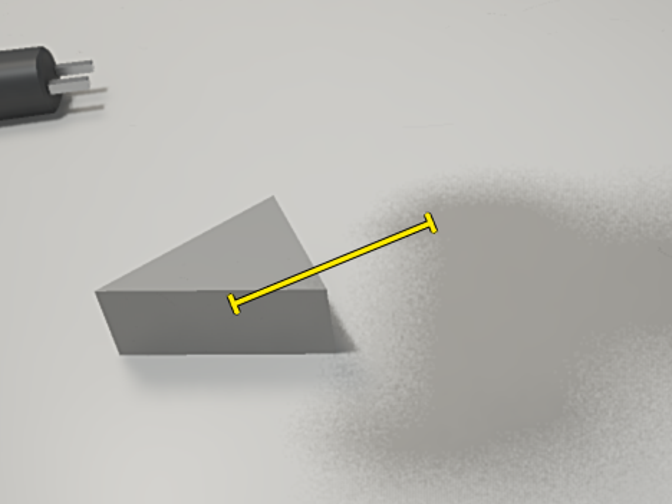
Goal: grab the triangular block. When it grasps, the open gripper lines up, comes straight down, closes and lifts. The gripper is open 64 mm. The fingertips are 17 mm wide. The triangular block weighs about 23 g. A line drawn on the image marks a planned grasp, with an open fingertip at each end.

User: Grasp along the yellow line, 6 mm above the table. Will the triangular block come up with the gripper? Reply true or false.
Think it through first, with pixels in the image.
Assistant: Open fingertips: (233, 304) and (430, 222)
Way in: a finger hits the triangular block at (229, 278).
Answer: false
